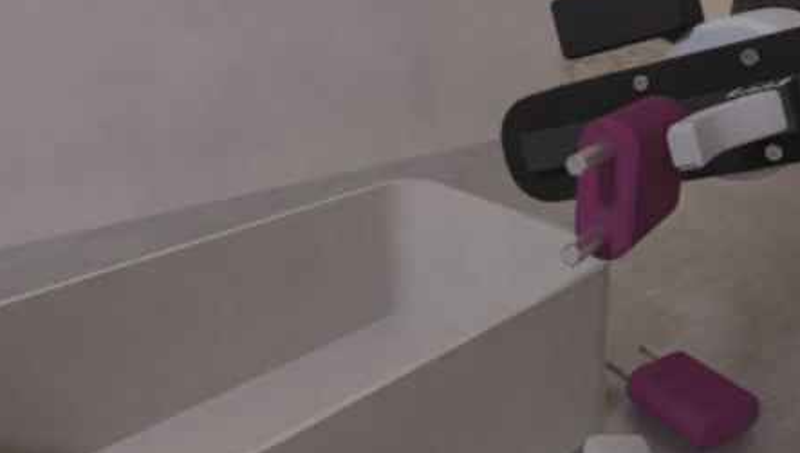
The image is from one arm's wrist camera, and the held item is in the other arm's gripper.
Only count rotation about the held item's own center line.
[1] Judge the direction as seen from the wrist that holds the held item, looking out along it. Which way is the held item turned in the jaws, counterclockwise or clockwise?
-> counterclockwise
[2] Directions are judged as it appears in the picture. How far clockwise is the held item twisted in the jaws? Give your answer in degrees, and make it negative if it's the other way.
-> 19.4
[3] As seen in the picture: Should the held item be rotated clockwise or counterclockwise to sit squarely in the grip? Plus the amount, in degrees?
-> 19.4° counterclockwise
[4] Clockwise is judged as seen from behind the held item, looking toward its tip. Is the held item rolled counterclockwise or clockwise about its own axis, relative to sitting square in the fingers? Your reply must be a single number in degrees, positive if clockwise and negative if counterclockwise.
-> -19.4
